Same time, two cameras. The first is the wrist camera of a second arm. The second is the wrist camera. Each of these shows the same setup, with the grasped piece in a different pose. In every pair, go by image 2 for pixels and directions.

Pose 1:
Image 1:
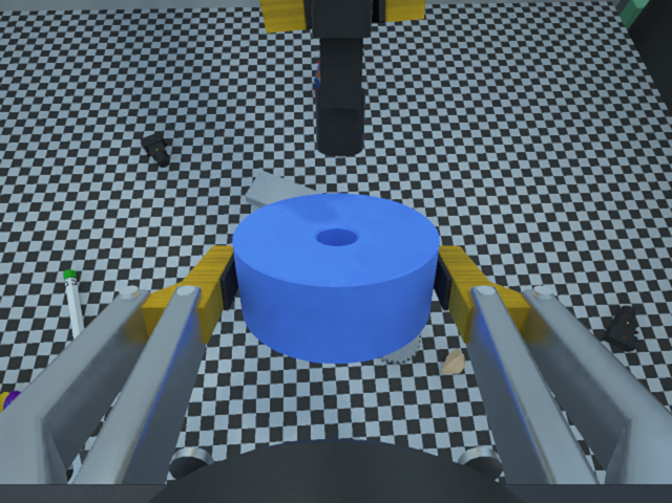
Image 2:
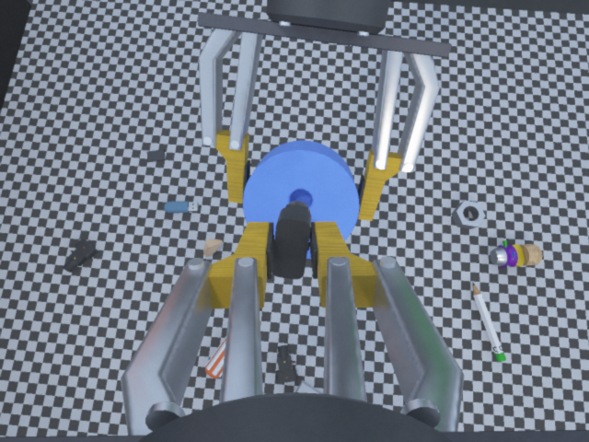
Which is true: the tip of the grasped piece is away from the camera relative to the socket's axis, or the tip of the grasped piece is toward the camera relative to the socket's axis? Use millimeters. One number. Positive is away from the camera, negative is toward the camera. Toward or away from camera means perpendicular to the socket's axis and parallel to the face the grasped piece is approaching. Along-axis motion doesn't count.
-4.1
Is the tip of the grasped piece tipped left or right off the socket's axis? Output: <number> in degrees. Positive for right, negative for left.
0
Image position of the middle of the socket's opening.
(300, 200)
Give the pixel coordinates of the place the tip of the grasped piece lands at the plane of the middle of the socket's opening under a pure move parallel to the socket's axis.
(300, 193)

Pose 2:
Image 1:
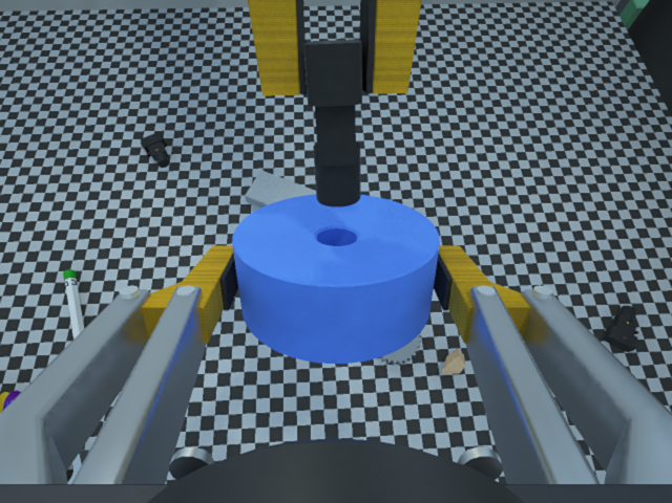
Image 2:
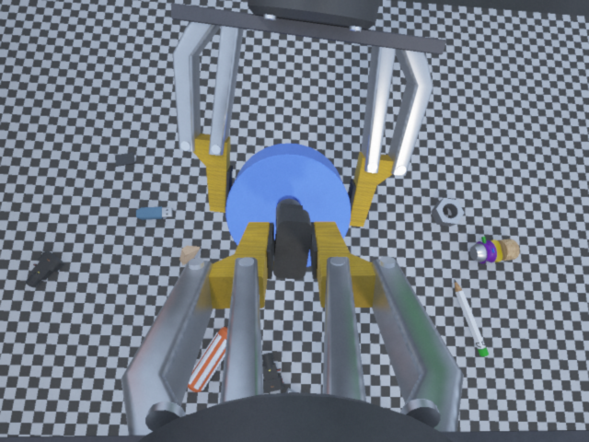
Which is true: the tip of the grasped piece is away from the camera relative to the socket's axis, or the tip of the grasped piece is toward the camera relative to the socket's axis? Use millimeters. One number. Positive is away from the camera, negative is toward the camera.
-4.4
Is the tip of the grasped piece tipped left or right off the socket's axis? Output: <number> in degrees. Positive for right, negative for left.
-2
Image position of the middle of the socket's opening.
(288, 208)
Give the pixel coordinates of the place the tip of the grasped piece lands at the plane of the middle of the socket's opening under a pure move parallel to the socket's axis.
(288, 200)
